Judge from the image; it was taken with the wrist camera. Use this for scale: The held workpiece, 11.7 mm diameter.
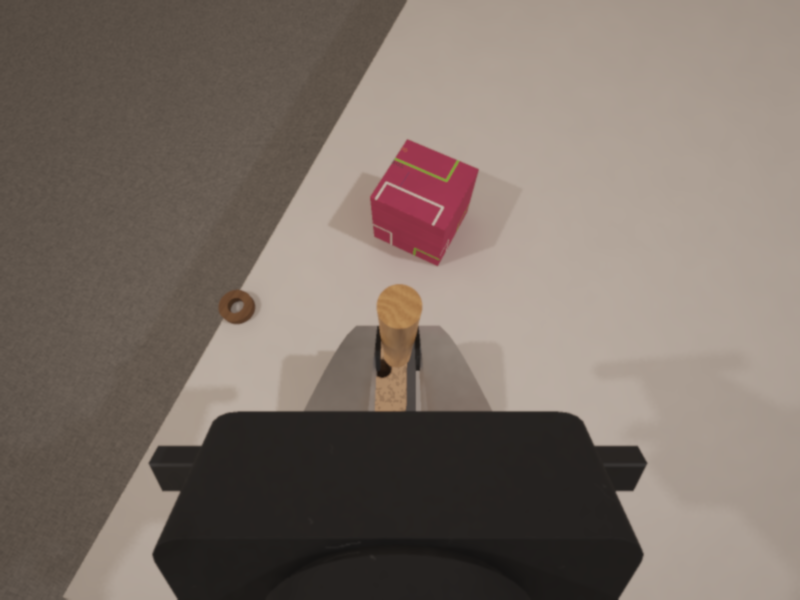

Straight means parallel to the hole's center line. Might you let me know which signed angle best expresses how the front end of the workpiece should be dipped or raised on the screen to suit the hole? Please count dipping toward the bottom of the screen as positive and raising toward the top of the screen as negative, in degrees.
+6°

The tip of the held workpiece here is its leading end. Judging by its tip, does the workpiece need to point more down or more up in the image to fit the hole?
down

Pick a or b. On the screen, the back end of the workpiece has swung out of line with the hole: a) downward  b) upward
a

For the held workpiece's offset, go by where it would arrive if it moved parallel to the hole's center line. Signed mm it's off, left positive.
-9.7 mm

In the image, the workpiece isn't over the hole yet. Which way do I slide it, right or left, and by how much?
Left, 9.7 mm

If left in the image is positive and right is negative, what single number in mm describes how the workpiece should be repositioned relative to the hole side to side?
+9.7 mm

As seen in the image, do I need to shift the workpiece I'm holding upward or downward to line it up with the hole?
upward
